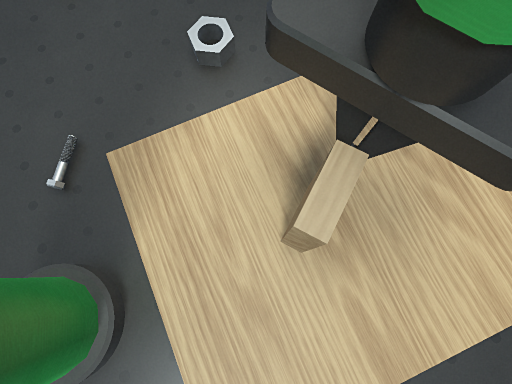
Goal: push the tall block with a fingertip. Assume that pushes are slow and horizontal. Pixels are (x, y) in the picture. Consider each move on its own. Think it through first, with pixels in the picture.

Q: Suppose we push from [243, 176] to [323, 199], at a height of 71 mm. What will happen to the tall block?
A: Center of mass: [315, 207]
The push is 71 mm up, and the edge of the base is 10 mm past the center of mass.
Tipping takes table friction over about 0.1, and most tables have more.
Answer: It starts to tip over.

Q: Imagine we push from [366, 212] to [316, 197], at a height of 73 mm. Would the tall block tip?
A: Center of mass: [315, 207]
The push is 73 mm up, and the edge of the base is 10 mm past the center of mass.
Tipping takes table friction over about 0.1, and most tables have more.
Answer: Yes.
